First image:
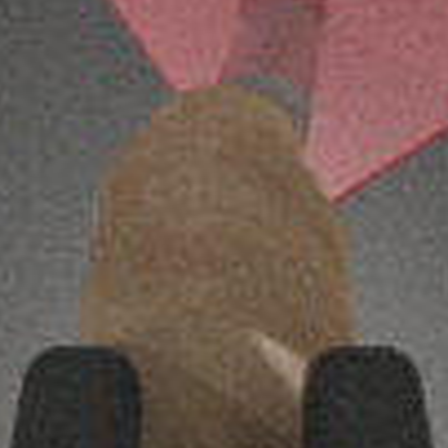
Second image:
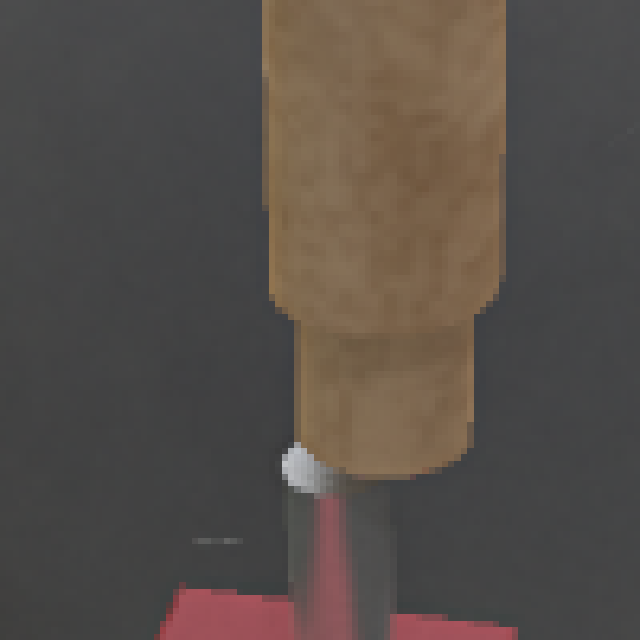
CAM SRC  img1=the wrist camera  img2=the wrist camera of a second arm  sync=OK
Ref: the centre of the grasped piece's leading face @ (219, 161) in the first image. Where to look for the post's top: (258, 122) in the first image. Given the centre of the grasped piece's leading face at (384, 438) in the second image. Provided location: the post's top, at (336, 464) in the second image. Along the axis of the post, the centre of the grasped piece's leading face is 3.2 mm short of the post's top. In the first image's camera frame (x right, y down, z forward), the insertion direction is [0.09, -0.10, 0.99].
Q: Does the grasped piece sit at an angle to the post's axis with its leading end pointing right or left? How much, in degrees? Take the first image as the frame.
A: Left, 7°
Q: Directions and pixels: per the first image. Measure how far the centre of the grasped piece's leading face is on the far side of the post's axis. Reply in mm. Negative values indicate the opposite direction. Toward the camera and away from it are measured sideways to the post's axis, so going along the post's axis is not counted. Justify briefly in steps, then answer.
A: The first image: leading end at (219, 161), post at (258, 122)
The second image: leading end at (384, 438), post at (336, 464)
Let g be the gap along the axis, d the offset away from the first image's camera, and s the offset to the right in the first image
s ≈ -2.6 mm
In the first image it looks 4.3 mm out along the axis: 0.29 g + 0.96 d + 0.02 s = 4.3
In the second image it looks 2.2 mm out along the axis: 0.8 g + 0.27 d + 0.53 s = 2.2
Solving: g = 3.3 mm, d = 3.5 mm
Final answer: 3.5
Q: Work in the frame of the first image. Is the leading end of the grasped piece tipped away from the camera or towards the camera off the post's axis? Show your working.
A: If it were straight, the grasped piece would be seen about 18° from end-on
It's seen about 24° from end-on
Its back end leans 24 - 18 = 6° away from the camera, so its leading end points towards the camera
Final answer: Towards
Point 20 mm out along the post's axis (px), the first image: (242, 190)
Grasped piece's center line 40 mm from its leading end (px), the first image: (219, 394)
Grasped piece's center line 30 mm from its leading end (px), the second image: (385, 119)
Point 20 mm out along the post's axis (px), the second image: (328, 275)
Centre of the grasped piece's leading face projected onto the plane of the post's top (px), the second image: (385, 467)
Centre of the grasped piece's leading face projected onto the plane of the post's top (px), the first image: (222, 151)
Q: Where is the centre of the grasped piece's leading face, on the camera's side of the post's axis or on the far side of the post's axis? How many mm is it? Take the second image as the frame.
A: Camera's side, 0.6 mm
